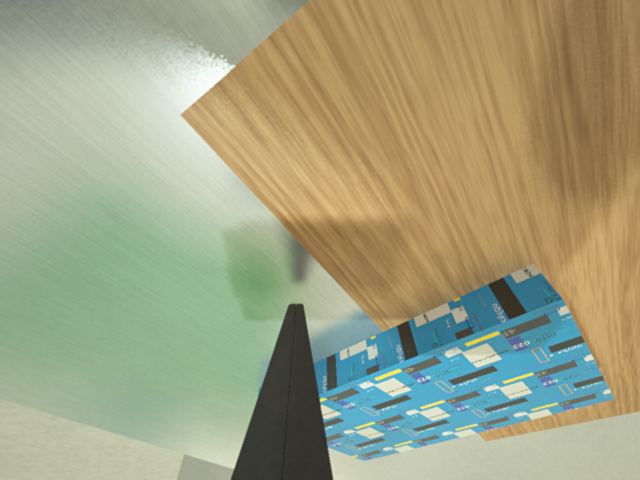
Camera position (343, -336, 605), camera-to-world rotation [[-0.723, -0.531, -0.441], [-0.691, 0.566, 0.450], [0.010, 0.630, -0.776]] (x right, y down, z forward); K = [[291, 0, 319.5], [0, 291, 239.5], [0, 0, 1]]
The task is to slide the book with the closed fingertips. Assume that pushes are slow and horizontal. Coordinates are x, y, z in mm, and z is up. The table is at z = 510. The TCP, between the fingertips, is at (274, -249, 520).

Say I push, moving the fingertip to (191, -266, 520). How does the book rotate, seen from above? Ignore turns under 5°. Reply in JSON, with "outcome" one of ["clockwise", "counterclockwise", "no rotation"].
{"outcome": "clockwise"}

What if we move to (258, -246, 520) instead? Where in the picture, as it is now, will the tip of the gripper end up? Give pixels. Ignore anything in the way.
(317, 327)

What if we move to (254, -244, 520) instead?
(319, 332)

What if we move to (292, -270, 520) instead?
(296, 267)
